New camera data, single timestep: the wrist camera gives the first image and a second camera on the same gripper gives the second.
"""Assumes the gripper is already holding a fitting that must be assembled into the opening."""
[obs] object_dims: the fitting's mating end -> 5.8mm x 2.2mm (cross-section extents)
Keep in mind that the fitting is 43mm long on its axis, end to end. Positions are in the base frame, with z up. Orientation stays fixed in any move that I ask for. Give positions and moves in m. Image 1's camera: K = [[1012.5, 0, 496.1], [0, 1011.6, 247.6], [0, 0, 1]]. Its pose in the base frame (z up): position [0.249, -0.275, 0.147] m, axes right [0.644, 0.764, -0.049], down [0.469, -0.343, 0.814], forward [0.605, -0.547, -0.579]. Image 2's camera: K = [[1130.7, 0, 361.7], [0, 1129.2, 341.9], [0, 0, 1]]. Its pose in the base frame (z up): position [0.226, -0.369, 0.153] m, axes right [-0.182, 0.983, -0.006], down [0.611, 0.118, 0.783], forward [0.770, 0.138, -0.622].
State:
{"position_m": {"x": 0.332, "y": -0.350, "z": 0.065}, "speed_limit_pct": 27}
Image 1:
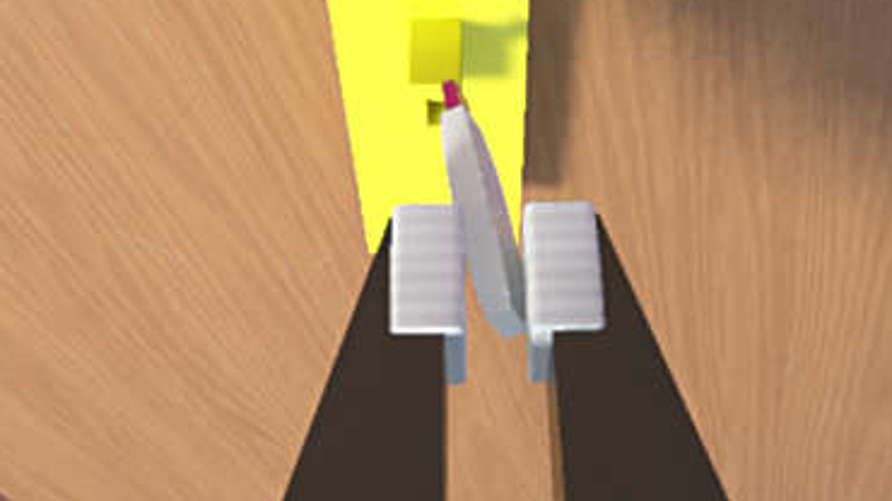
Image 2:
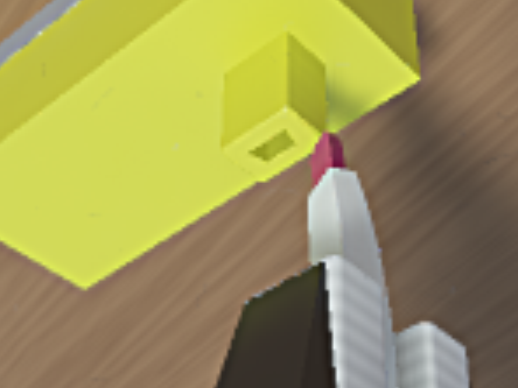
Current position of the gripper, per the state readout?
{"x": 0.332, "y": -0.350, "z": 0.065}
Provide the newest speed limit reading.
27%
